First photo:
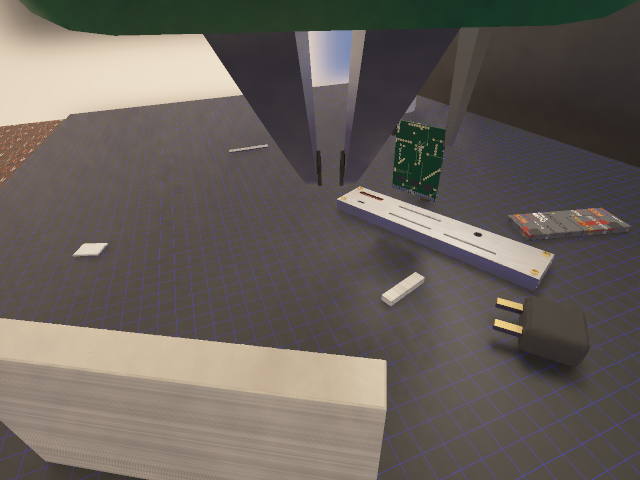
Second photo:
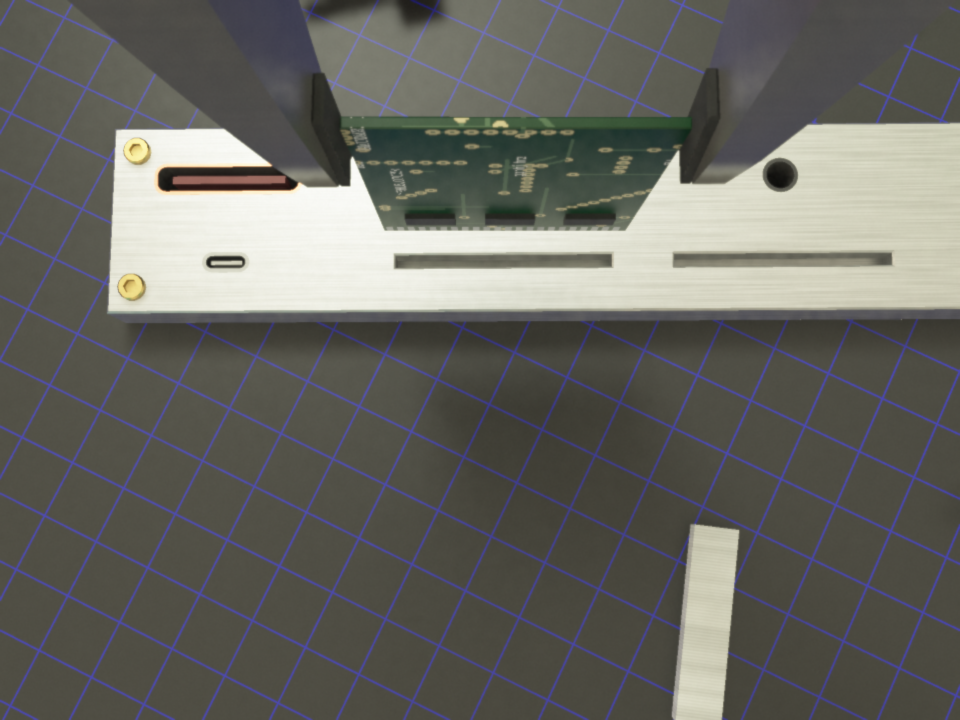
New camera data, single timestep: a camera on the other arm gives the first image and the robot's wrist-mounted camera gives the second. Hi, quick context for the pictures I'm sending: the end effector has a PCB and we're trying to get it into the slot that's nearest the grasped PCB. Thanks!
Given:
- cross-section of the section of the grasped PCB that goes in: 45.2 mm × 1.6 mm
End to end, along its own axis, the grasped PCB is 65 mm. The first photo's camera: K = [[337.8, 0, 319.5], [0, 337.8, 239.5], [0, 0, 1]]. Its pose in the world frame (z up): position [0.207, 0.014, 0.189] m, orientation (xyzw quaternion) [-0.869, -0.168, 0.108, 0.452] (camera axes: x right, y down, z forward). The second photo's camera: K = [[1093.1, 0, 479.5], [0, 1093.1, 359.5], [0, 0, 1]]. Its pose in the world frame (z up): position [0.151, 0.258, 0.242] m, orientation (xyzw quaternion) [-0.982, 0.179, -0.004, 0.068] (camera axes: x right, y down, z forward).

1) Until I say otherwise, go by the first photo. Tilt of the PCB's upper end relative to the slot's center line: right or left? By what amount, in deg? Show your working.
Bottom at (413, 194)
50 mm back along its center line: (419, 142)
If it were straight, that would be at (420, 141)
The difference has a component of 0.5 px left
At about 1.22 px/mm, that's 0.5 / 1.22 = 0.4 mm
Its upper end leans asin(0.4 / 50) = 0° that way
Final answer: 0°
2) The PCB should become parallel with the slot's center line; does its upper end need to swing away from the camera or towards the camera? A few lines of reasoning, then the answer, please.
If it were straight, the PCB would be seen about 63° from end-on
It's seen about 60° from end-on
Its upper end leans 63 - 60 = 3° towards the camera, so its bottom points away from the camera
Final answer: Away
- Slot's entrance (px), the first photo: (409, 220)
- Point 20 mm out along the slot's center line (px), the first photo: (411, 202)
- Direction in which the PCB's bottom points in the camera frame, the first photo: [0.06, 0.79, 0.61]
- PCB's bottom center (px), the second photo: (504, 226)
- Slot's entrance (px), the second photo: (503, 260)
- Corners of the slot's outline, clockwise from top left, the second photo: (395, 254), (611, 253), (612, 266), (395, 267)
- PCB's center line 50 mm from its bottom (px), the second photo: (512, 154)
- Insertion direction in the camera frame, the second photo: [0.02, 0.13, 0.99]
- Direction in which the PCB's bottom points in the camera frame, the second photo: [0.00, 0.08, 1.00]
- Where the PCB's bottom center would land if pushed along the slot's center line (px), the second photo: (504, 261)
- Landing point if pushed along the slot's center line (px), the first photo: (409, 220)
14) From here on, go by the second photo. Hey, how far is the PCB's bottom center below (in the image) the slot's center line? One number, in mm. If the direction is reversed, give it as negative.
0.2
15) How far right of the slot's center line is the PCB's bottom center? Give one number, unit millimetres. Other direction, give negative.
0.1
